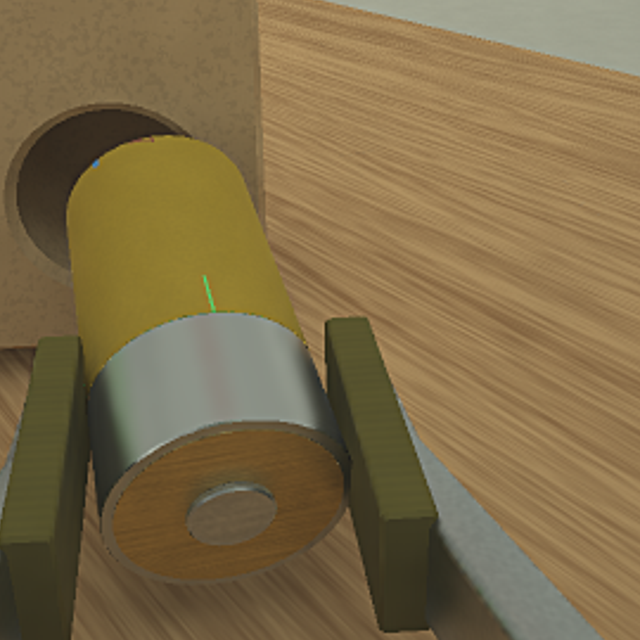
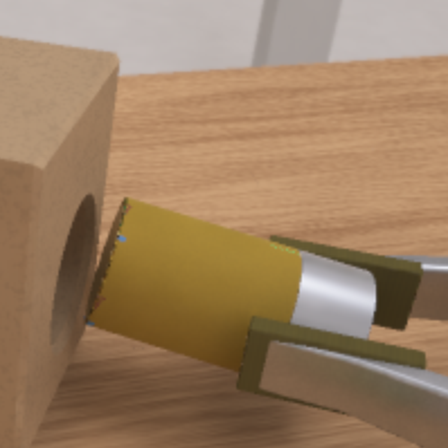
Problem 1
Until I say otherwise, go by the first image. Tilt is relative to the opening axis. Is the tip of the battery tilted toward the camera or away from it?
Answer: toward
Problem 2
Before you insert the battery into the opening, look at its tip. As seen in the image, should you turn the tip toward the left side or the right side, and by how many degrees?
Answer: The right side, 10 degrees
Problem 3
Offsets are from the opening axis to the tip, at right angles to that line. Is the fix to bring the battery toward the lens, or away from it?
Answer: Away from the lens, 1.7 mm.
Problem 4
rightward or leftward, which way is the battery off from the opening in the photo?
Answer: rightward
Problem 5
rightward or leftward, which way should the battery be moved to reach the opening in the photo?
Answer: leftward
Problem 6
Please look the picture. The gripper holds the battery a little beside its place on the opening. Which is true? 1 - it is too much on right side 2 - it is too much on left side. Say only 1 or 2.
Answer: 1
